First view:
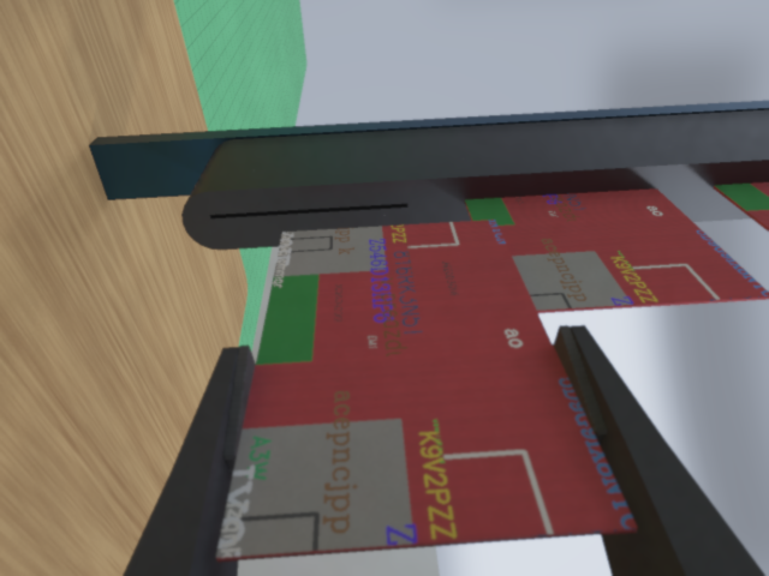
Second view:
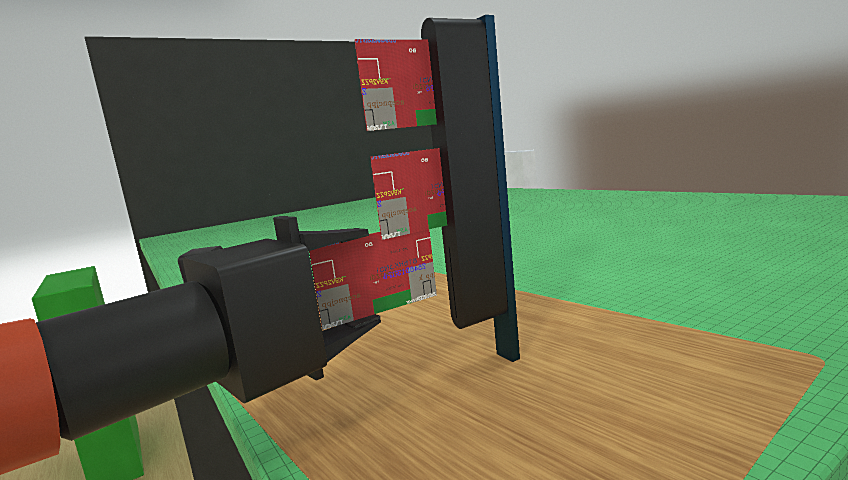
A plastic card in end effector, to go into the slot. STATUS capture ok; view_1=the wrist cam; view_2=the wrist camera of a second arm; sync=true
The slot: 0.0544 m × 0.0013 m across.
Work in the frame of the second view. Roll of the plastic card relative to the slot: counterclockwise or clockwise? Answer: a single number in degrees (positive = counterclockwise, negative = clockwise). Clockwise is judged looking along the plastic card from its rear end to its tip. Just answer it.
0.0
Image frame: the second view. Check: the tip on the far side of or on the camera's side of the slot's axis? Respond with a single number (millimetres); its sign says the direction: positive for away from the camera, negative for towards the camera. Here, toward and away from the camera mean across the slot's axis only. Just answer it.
-5.5
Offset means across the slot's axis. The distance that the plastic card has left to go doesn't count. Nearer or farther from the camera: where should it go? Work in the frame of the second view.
farther
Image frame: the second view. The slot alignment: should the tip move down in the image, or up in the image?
down
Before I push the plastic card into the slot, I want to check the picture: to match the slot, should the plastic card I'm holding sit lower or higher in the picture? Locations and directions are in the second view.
lower
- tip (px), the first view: (389, 227)
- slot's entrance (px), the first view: (309, 211)
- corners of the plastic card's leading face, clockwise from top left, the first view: (287, 231), (489, 219), (489, 222), (288, 234)
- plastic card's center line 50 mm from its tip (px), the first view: (405, 358)
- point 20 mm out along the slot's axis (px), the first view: (304, 247)
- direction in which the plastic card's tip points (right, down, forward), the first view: [-0.05, -0.56, 0.82]
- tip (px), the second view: (432, 258)
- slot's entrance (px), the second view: (452, 283)
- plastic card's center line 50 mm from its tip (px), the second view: (368, 275)
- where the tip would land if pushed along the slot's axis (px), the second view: (449, 254)
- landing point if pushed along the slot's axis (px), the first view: (386, 202)
